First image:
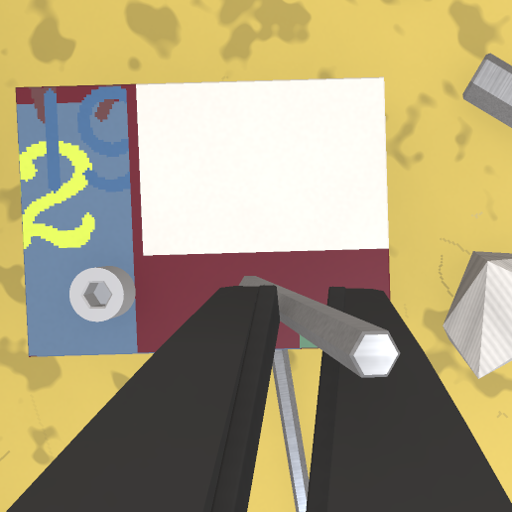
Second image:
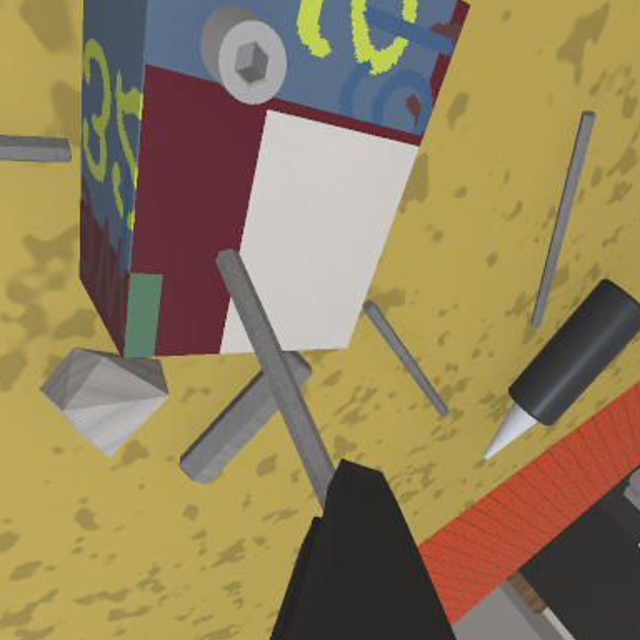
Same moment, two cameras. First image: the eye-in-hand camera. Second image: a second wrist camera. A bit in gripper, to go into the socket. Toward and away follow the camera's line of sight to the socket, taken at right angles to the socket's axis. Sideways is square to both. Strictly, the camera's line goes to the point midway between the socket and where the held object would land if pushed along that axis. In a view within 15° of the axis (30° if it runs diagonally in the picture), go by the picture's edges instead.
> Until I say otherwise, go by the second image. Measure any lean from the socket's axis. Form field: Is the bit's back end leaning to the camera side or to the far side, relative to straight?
The back end leans 10° to the far side.
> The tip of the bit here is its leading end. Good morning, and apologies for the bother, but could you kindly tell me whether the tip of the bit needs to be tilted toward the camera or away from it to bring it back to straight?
Away
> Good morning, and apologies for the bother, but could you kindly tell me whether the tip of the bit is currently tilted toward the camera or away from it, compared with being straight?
Toward
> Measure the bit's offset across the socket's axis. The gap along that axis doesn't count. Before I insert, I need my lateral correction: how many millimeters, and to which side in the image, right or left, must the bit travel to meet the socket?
16.6 mm, right
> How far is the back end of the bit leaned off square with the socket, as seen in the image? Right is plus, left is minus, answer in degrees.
-14°
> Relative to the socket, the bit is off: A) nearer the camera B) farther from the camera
B
